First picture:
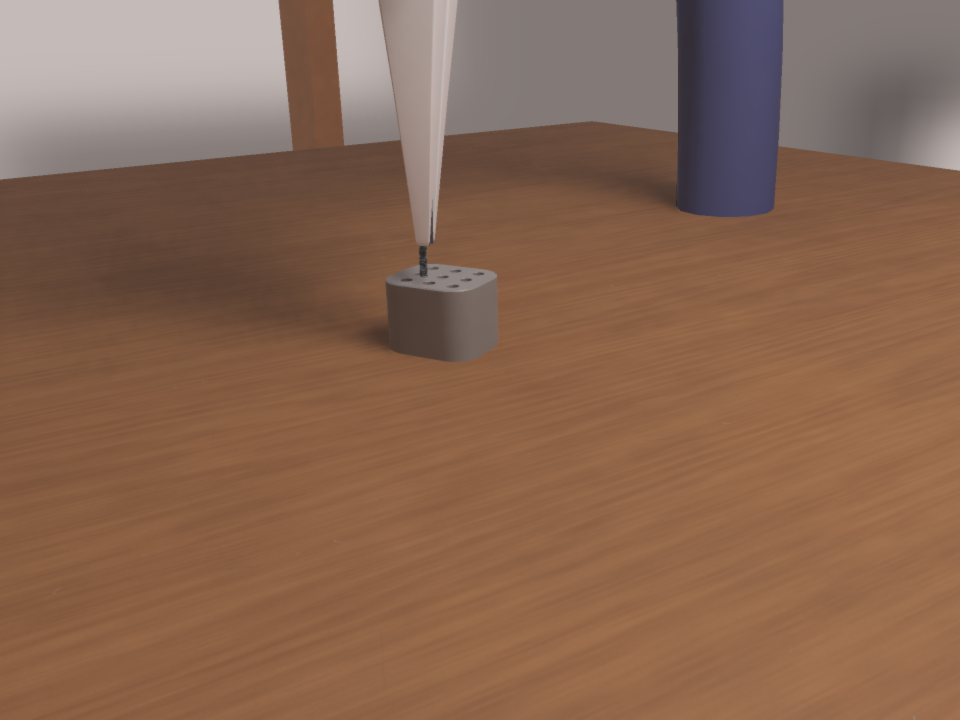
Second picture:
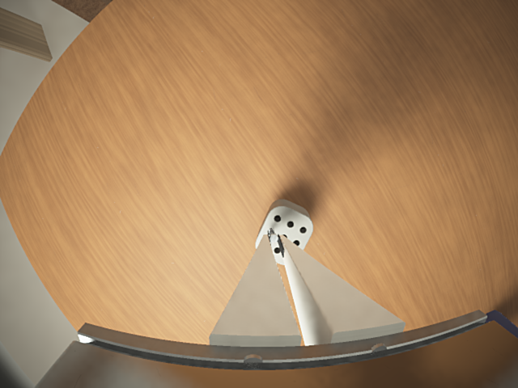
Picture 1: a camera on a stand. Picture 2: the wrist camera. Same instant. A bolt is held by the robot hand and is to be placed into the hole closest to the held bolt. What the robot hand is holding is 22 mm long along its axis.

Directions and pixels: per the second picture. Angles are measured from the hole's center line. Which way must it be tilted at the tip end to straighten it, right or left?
right

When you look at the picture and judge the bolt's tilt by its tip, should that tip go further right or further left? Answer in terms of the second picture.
The tip should go further right.

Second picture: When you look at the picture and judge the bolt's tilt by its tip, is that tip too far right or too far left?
The tip is too far left.

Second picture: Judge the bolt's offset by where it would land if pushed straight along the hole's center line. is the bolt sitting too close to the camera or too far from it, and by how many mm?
too close to the camera, 2.4 mm

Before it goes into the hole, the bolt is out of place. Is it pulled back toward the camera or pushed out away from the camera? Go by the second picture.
Pulled back

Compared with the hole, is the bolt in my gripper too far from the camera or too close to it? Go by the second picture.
It's too close to the camera.
